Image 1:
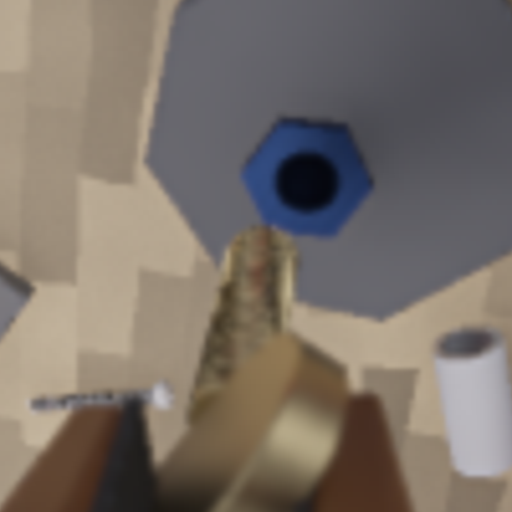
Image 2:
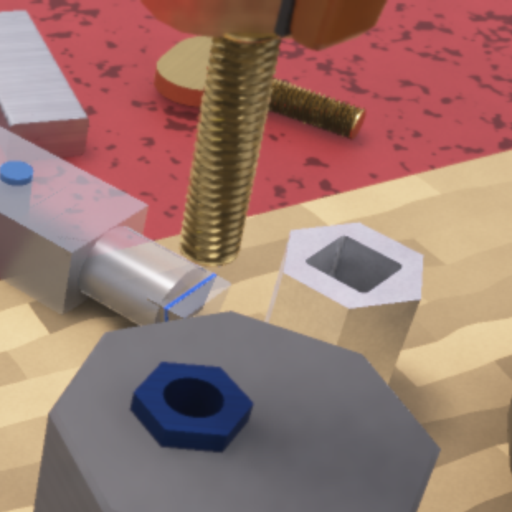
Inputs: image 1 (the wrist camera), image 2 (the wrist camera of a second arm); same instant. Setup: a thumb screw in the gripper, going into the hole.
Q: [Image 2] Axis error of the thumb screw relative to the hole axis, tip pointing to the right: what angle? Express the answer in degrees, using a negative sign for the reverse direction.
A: 3
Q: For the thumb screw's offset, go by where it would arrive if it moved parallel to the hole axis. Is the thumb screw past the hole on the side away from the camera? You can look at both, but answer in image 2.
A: Yes
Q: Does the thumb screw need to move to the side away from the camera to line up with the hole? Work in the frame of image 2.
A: No
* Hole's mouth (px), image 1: x=306, y=182
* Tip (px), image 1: x=263, y=255
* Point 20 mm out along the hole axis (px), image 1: x=298, y=246
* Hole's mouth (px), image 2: x=193, y=397
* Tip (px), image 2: x=208, y=250
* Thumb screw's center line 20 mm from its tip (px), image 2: x=233, y=113
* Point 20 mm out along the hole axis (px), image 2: x=222, y=282
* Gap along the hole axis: 0.023 m
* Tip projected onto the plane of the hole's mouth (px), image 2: x=177, y=381
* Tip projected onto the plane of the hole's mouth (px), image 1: x=277, y=181
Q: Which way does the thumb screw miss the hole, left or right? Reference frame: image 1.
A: left
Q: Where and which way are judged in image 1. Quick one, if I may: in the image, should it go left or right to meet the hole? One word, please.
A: right
